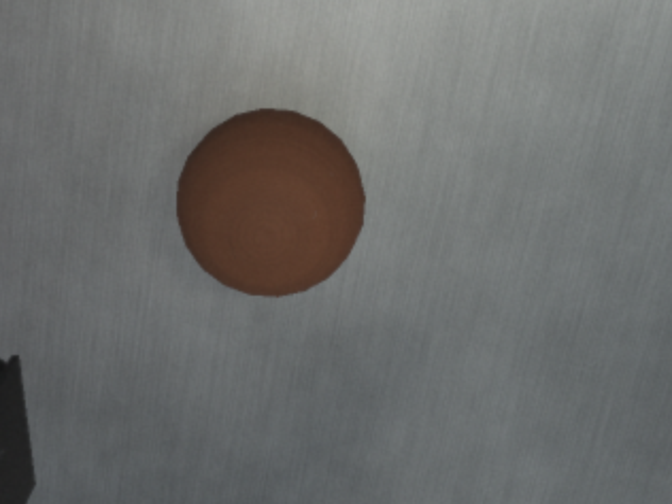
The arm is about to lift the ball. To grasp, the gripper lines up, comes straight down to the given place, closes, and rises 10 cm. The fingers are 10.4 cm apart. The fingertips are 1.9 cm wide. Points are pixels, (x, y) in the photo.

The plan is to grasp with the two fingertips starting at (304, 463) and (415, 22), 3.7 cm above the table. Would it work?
No
